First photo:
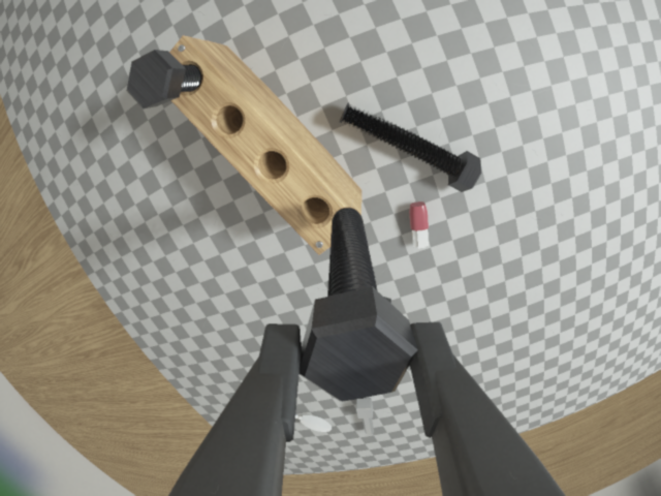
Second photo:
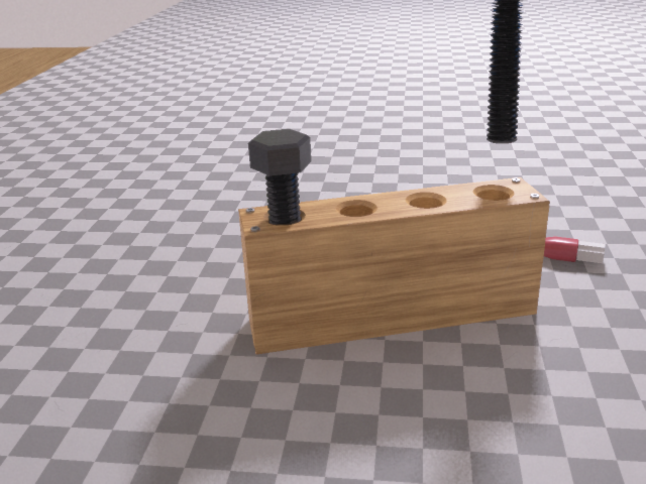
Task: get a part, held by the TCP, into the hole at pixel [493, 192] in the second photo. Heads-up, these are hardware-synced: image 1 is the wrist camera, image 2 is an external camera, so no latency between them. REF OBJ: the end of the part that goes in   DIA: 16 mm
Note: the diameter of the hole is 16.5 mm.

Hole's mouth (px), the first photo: (314, 212)
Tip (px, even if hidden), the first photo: (347, 221)
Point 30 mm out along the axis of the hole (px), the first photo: (306, 234)
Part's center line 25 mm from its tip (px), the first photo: (348, 240)
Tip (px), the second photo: (501, 140)
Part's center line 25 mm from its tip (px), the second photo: (503, 91)
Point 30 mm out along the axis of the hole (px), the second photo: (498, 135)
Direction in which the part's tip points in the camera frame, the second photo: [0.05, 0.93, 0.36]
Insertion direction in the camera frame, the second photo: [0.04, 0.89, 0.45]
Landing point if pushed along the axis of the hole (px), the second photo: (498, 178)
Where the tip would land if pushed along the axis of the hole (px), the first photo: (349, 207)
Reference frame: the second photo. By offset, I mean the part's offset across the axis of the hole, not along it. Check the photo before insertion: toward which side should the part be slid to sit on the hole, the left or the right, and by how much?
The left, 2 mm
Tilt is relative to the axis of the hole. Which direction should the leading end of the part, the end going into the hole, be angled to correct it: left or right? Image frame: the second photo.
left
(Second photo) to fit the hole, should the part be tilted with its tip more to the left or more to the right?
left
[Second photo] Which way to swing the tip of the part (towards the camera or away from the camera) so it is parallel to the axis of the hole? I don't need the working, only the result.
Away
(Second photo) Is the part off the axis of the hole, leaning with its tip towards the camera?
Yes
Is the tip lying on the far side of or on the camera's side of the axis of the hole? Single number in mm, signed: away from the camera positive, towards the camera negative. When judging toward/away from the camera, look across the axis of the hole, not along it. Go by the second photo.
20
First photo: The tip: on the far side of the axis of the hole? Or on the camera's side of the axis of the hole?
Camera's side
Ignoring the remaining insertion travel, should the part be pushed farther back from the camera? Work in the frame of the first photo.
Yes.
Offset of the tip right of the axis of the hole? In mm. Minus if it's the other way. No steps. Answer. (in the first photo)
18
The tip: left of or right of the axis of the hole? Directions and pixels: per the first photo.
Right
